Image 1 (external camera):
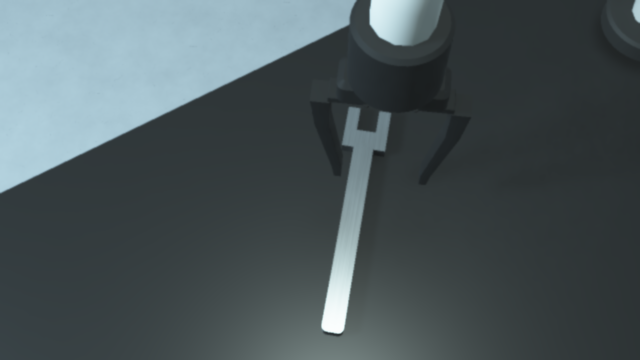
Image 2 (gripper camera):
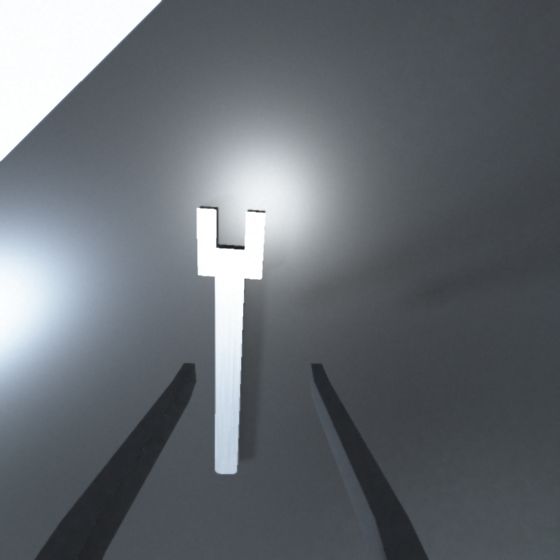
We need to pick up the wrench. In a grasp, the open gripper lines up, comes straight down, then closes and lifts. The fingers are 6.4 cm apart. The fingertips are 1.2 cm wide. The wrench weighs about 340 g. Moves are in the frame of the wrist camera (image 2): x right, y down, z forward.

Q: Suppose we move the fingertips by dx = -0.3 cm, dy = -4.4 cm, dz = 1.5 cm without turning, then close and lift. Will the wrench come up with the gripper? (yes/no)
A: no

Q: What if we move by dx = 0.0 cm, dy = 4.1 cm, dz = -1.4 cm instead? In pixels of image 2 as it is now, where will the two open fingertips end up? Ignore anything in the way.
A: (188, 460) and (312, 460)

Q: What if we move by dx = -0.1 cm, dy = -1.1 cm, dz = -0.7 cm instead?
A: (189, 355) and (309, 355)

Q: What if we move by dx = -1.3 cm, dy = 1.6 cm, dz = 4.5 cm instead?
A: (194, 377) and (285, 377)
